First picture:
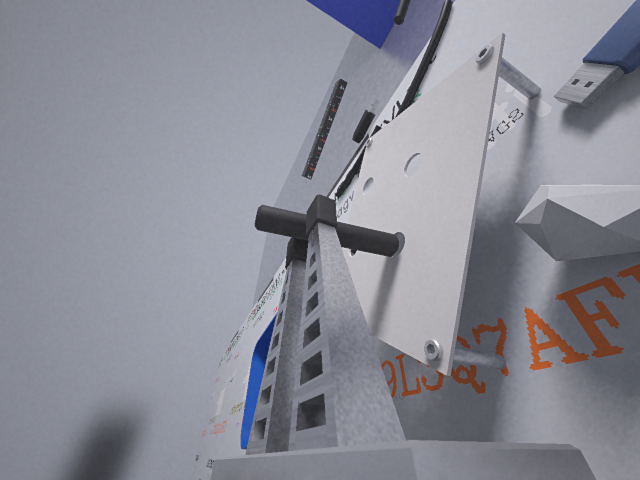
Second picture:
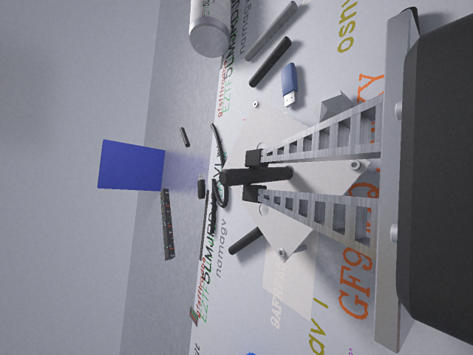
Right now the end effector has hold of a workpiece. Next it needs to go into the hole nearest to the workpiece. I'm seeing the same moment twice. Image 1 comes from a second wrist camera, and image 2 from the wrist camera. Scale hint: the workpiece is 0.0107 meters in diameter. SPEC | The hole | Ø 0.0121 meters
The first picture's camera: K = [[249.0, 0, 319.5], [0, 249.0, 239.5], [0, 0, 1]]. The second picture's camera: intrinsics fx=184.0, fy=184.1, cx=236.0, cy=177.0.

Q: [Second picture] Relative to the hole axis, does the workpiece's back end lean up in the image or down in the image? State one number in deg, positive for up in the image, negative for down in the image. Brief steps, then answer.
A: Tip at (288, 173)
50 mm back along its center line: (239, 176)
If it were straight, that would be at (239, 164)
The difference has a component of 12.3 px down in the image
At about 1.58 px/mm, that's 12.3 / 1.58 = 7.8 mm
Its back end leans asin(7.8 / 50) = 9° that way, so its tip points up in the image
=> -9
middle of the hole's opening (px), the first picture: (395, 244)
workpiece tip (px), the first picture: (394, 246)
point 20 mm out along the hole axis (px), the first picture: (359, 231)
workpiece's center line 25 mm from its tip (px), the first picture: (343, 235)
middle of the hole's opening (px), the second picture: (287, 172)
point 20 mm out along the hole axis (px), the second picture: (271, 169)
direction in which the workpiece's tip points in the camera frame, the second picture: [0.79, -0.06, 0.61]
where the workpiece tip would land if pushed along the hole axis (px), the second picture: (288, 173)
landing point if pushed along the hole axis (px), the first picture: (395, 246)
